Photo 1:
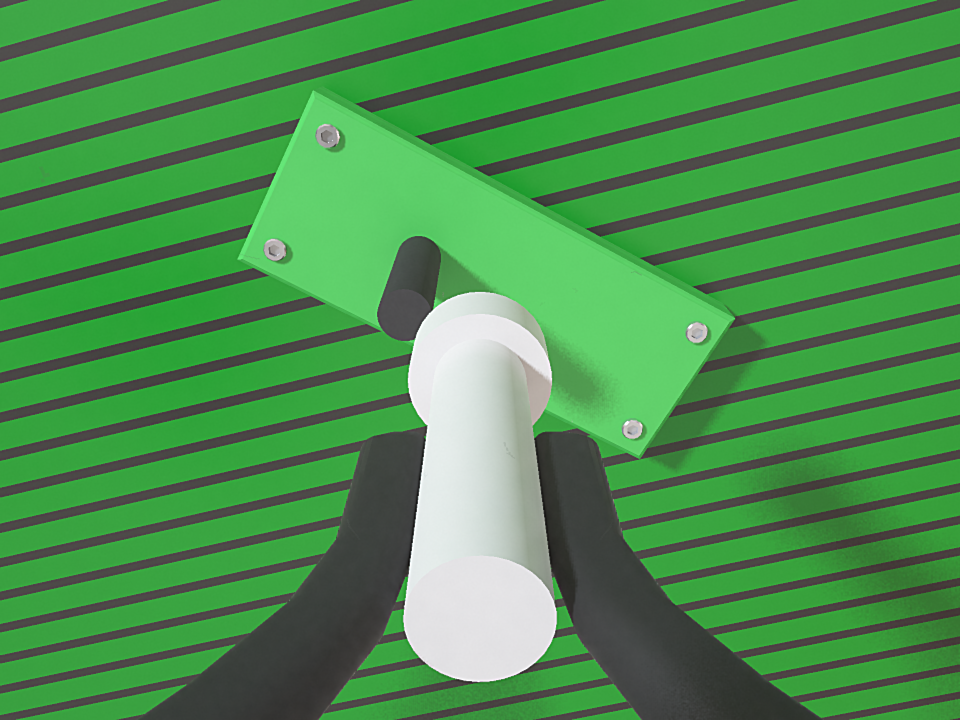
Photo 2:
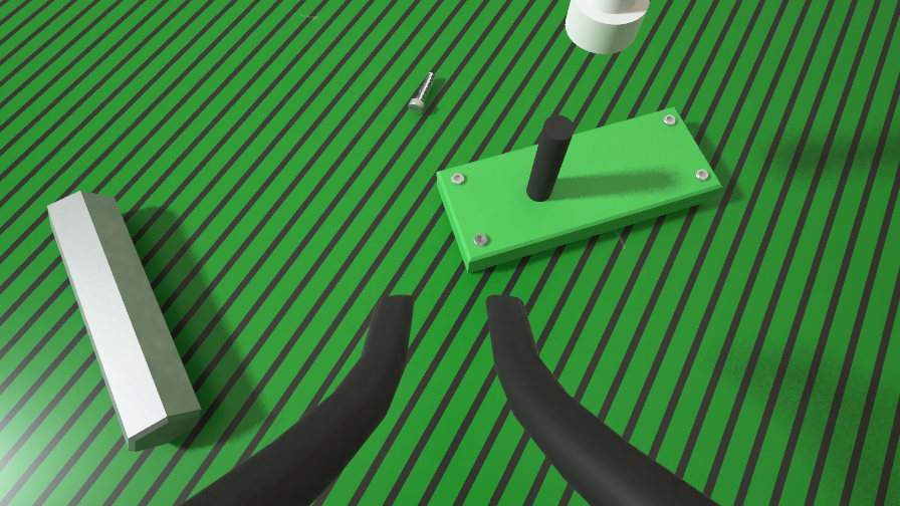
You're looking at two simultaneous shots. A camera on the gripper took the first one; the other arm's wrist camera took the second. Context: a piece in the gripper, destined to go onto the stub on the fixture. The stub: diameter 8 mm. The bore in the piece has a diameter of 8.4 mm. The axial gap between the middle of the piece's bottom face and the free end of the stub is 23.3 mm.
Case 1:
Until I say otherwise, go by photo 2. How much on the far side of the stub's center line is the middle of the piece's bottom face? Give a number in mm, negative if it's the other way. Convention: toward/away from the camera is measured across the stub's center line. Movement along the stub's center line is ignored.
11
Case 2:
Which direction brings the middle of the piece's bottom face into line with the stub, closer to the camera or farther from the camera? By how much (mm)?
11 mm closer
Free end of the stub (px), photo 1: (404,315)
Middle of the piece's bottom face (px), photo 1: (480,355)
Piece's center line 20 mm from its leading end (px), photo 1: (480,427)
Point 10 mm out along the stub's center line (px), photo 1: (398,338)
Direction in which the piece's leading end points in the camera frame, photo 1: [0.00, -0.36, 0.93]
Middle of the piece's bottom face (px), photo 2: (600,27)
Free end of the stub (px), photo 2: (558,127)
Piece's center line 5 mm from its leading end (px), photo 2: (606,9)
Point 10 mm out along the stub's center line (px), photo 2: (566,102)
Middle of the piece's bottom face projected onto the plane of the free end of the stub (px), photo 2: (577,97)
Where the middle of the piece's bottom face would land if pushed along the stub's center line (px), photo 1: (480,297)
